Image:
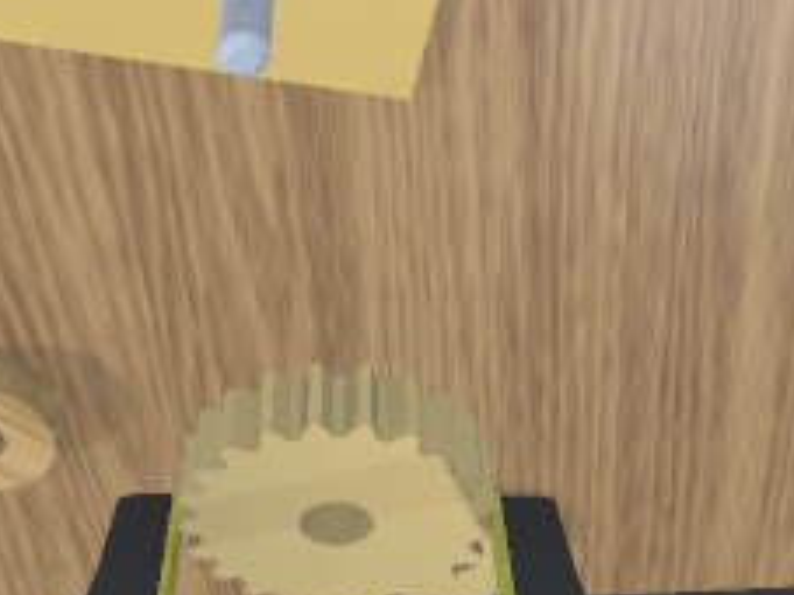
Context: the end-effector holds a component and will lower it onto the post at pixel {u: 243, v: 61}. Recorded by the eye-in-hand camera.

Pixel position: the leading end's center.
(337, 464)
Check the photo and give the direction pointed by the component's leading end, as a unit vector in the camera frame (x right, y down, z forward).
[0.01, -0.67, 0.75]
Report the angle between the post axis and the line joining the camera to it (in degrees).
37°
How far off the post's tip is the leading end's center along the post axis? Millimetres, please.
40.6 mm
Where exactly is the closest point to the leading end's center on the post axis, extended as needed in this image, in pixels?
(222, 319)
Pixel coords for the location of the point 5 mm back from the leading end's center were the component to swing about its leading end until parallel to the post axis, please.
(337, 503)
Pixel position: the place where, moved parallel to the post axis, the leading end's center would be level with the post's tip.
(337, 202)
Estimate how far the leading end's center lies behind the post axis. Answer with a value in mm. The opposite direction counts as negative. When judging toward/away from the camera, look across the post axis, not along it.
21.4
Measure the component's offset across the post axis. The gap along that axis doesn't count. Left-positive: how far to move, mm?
12.0 mm
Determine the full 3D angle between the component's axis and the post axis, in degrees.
1°
